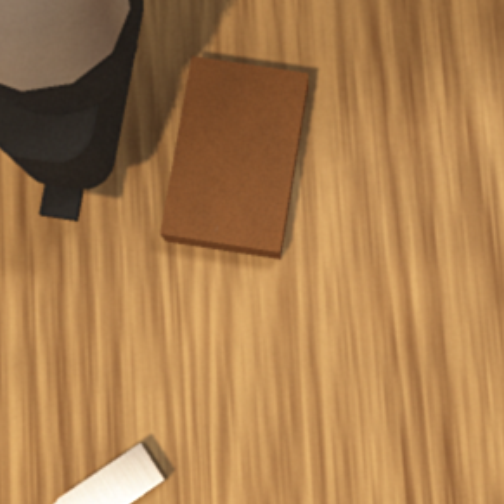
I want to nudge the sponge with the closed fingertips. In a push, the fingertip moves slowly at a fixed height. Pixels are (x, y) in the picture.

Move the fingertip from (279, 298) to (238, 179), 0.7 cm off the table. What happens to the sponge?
It slides along with almost no turn.

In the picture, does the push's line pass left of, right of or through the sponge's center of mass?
Through it

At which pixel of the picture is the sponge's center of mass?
(236, 158)
